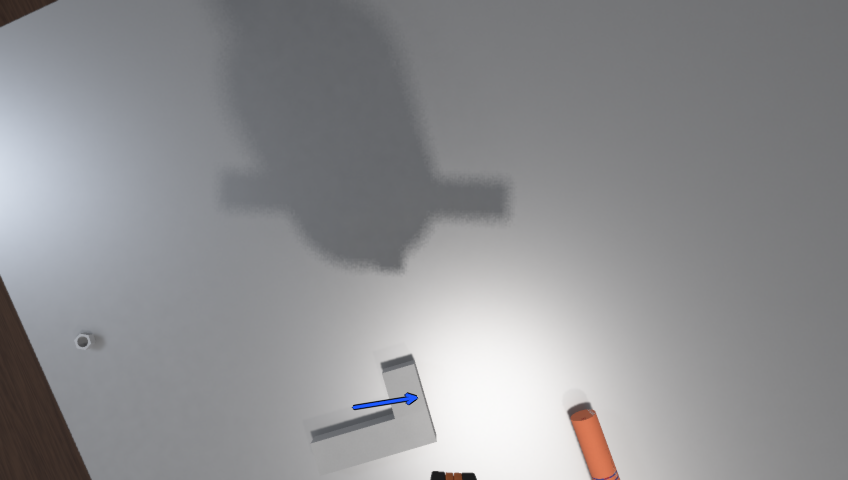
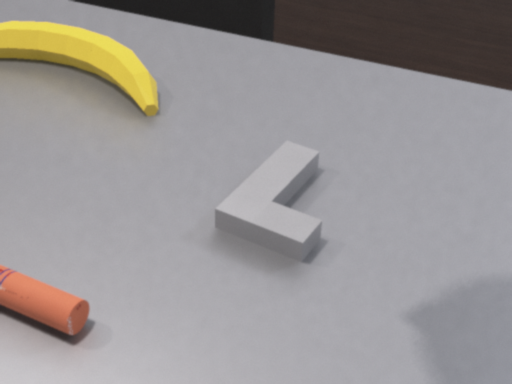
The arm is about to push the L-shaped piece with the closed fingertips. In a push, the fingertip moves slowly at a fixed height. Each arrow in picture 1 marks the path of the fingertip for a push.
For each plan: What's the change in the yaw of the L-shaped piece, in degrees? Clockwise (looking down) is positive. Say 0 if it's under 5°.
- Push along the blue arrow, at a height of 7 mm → 20
